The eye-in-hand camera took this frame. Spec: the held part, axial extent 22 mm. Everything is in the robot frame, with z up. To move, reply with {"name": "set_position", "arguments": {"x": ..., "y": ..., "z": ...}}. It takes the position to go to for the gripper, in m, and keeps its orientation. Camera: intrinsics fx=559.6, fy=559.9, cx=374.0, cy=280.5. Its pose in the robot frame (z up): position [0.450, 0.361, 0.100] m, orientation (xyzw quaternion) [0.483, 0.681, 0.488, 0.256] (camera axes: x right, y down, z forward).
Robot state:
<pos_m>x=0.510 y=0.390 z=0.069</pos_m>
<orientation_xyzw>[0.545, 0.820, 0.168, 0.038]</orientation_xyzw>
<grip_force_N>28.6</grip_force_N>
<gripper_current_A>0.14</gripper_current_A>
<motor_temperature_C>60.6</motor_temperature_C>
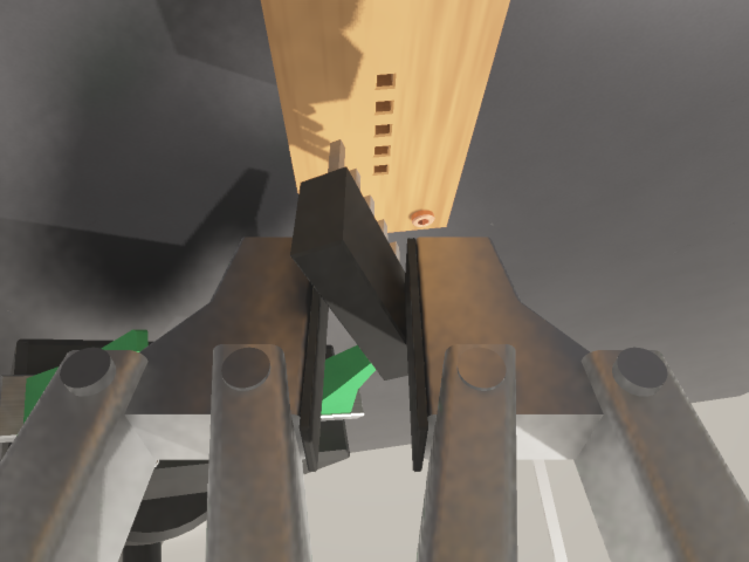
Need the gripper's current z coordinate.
0.069
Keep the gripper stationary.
{"name": "set_position", "arguments": {"x": 0.510, "y": 0.390, "z": 0.069}}
